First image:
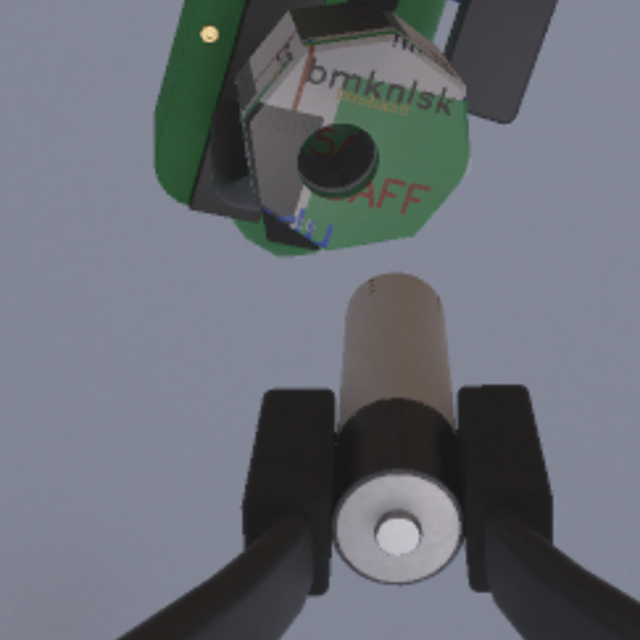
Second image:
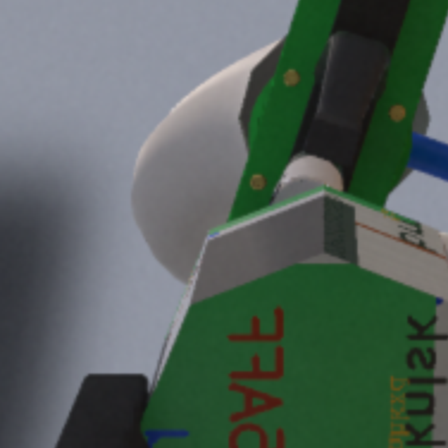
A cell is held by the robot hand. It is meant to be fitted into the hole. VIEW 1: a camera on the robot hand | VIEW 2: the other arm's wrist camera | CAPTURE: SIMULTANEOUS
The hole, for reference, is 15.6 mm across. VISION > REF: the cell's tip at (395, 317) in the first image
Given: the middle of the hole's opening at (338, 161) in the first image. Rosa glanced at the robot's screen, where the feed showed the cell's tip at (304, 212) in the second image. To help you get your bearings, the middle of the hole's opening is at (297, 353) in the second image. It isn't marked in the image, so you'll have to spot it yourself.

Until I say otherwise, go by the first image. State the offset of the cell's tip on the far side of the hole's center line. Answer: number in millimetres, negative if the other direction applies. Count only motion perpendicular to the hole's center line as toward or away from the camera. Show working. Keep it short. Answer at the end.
The first image: tip at (395, 317), hole at (338, 161)
The second image: tip at (304, 212), hole at (297, 353)
Let g be the gap along the axis, d the offset away from the first image's camera, and s the offset to the right in the first image
s ≈ 0.0 mm
In the first image it looks 24.0 mm out along the axis: 0.42 g + 0.91 d = 24.0
In the second image it looks -0.1 mm across the axis (right is positive): -0.85 d + 0.53 s = -0.1
Solving: g = 56.9 mm, d = 0.1 mm
Answer: +0.1

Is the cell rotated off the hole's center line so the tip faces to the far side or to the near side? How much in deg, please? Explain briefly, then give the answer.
Tip at (395, 317)
50 mm back along its center line: (398, 529)
If it were straight, that would be at (482, 558)
The difference has a component of 51.5 px to the near side
At about 7.45 px/mm, that's 51.5 / 7.45 = 6.9 mm
Its tail end leans asin(6.9 / 50) = 8° that way, so its tip points to the far side
Answer: Far side, 8°
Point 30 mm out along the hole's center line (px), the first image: (364, 233)
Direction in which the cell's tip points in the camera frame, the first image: [-0.02, -0.24, 0.97]
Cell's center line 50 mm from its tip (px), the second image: (314, 178)
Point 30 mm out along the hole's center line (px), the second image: (301, 269)
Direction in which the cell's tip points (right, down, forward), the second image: [-0.03, 0.04, -1.00]
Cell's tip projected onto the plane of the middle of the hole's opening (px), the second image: (297, 353)
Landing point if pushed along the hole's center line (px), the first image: (338, 162)
